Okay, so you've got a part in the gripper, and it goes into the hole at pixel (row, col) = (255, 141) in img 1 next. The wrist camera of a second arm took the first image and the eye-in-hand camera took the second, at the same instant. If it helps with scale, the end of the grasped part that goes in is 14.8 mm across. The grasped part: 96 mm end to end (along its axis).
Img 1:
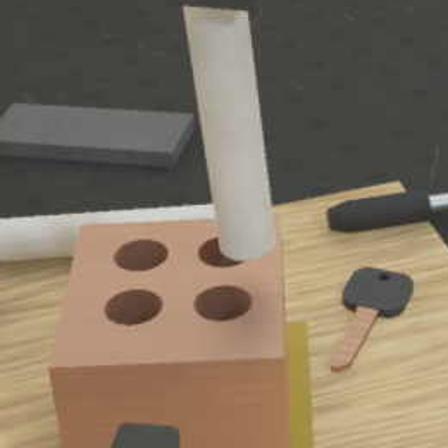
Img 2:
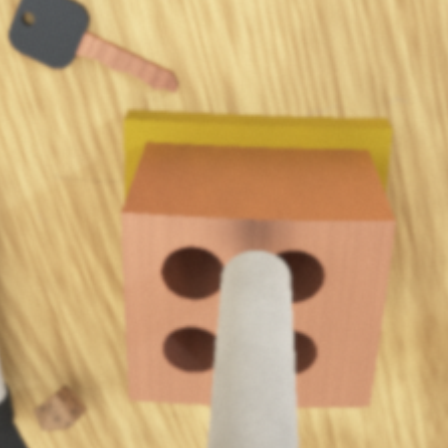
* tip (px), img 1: (248, 246)
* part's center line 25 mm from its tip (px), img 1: (236, 164)
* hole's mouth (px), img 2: (192, 350)
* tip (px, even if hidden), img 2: (256, 276)
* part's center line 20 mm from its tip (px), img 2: (255, 332)
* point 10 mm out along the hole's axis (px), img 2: (190, 374)
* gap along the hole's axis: 11.2 mm
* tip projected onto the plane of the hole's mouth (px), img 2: (255, 250)
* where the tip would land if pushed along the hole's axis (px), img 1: (250, 281)
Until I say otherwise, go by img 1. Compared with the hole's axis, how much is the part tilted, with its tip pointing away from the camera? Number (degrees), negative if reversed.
-1.0
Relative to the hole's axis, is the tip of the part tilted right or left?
right
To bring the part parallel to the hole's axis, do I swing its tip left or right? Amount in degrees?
3.0° left
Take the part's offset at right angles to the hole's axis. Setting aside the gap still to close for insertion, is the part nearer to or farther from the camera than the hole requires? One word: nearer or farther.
nearer
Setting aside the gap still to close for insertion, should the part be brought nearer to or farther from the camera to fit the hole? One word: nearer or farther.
farther
